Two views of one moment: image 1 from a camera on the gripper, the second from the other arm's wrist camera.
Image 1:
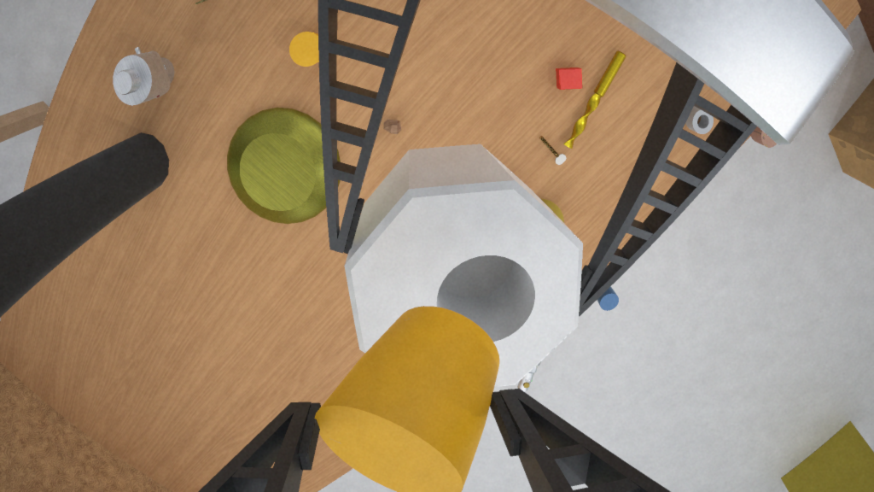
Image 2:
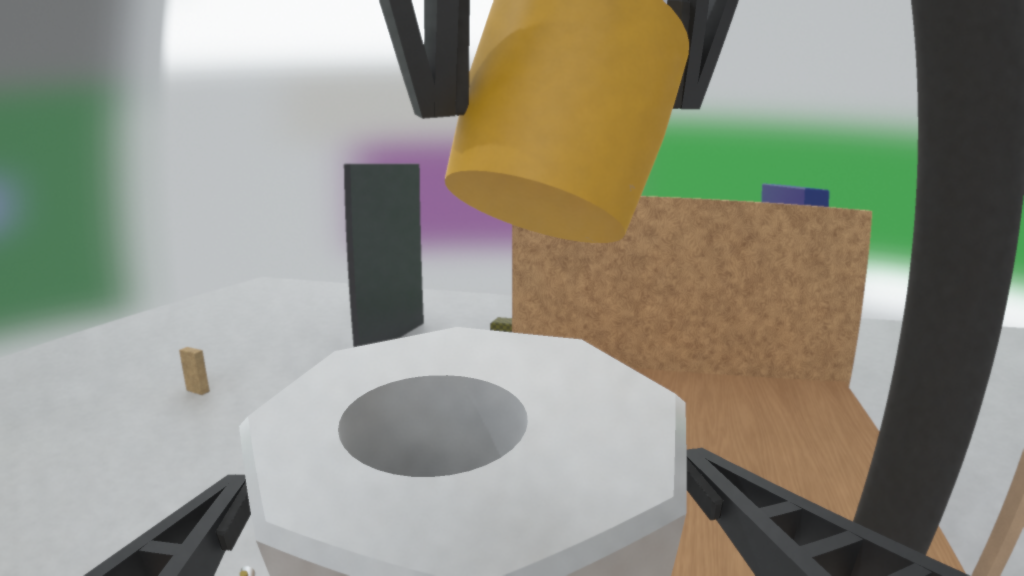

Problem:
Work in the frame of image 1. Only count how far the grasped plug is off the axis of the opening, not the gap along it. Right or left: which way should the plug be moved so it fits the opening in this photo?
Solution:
right
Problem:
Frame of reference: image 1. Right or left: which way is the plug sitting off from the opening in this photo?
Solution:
left
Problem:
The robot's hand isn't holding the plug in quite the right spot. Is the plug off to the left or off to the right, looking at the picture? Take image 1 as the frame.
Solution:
It's off to the left.
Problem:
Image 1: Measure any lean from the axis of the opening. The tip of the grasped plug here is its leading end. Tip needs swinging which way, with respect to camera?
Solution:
Away from the camera.
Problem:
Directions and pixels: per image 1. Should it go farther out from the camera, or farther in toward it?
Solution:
Farther out from the camera, 9 mm.
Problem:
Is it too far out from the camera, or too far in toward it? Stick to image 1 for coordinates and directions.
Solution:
Too far in toward the camera, 9 mm.
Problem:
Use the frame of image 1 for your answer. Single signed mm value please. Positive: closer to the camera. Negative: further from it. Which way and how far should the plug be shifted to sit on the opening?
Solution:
-9
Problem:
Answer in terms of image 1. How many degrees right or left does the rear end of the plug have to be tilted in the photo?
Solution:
29° right.
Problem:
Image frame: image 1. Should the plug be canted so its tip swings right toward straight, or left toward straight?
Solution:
Left
